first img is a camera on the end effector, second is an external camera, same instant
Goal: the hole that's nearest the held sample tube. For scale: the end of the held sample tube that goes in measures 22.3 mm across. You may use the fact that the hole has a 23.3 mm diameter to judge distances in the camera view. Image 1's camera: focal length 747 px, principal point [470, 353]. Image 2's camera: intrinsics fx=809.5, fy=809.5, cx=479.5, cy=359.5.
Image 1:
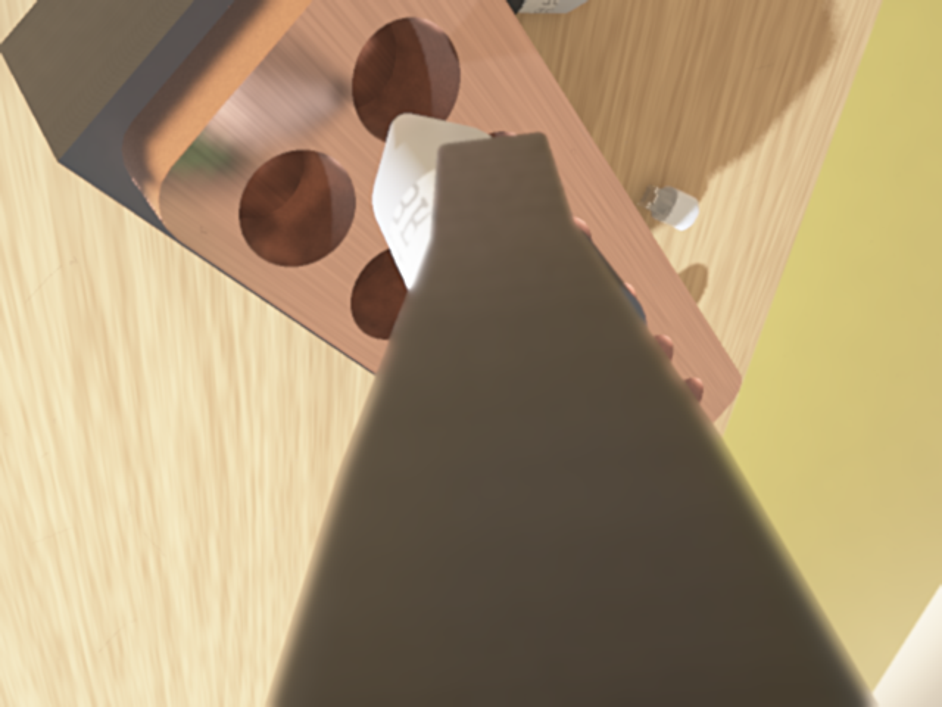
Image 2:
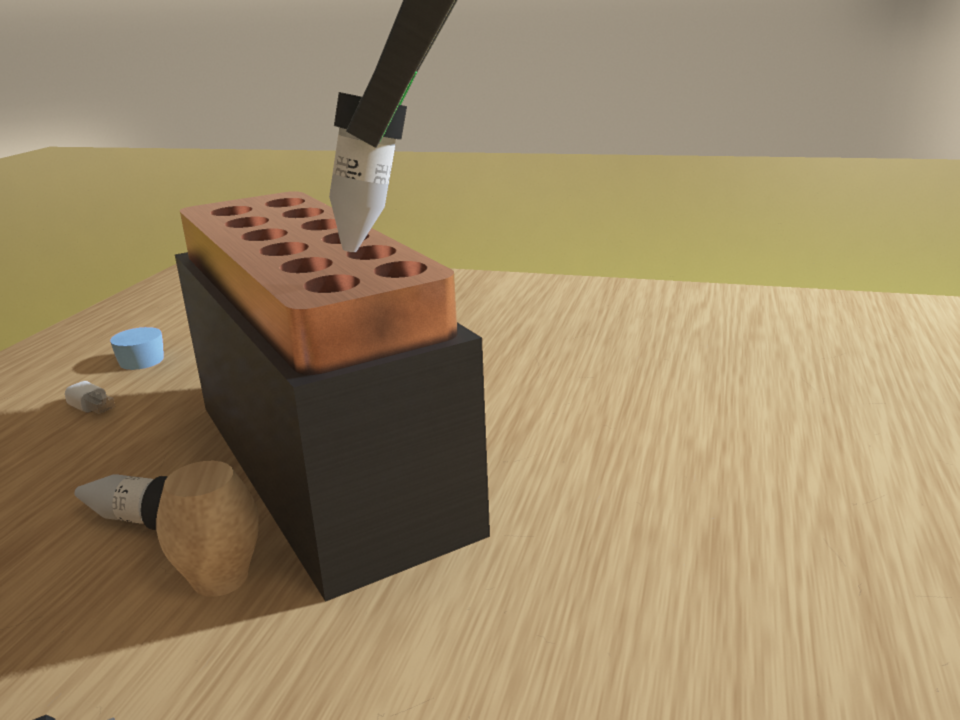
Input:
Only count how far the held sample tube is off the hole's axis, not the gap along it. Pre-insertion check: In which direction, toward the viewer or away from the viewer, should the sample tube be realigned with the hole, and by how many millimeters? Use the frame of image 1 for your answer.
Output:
Away from the viewer, 5 mm
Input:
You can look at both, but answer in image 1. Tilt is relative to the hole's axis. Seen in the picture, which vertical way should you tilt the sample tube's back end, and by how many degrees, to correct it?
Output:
Up, 15°
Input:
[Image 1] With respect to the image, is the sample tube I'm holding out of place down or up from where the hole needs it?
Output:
down
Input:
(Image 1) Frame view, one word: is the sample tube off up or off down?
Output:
down
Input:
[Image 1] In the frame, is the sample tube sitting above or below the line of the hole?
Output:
Below
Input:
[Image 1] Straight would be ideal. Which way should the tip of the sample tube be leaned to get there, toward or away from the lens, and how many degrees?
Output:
Toward the lens, 5°
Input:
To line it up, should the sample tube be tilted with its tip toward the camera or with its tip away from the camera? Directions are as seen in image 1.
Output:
Tilt it 5° with its tip toward the camera.
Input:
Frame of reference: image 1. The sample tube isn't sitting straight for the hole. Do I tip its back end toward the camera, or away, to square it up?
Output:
Away
